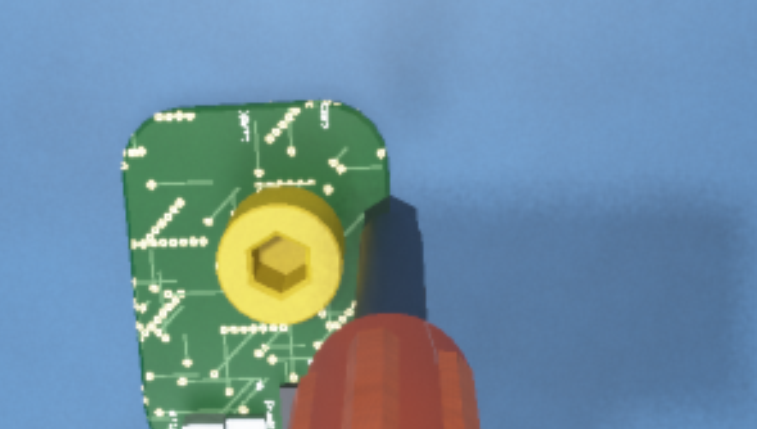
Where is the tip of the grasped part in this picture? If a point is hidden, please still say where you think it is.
(391, 223)

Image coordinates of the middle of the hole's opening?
(278, 266)

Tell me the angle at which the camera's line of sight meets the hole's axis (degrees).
18

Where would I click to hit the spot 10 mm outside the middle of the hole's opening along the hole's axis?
(273, 287)

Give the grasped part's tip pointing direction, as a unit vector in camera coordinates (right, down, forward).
[0.07, -0.27, 0.96]

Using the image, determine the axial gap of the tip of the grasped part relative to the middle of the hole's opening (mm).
1

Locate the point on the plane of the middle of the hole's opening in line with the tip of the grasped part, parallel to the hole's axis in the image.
(391, 220)

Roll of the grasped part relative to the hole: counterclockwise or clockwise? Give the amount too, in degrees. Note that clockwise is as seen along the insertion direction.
0°

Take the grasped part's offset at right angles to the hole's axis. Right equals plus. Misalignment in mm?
15 mm

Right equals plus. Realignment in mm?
-15 mm

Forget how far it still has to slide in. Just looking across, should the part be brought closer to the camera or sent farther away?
farther away

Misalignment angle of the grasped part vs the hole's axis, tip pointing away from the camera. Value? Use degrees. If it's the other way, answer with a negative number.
1

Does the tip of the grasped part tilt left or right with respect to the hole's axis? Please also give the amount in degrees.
0°
